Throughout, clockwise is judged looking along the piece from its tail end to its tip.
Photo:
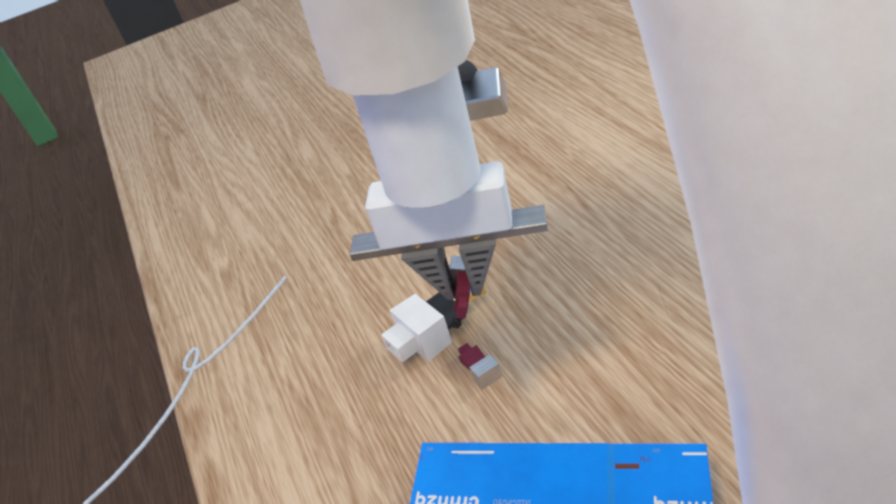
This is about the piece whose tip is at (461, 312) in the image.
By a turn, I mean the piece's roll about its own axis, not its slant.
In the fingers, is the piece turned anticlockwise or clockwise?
anticlockwise
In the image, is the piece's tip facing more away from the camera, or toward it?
toward
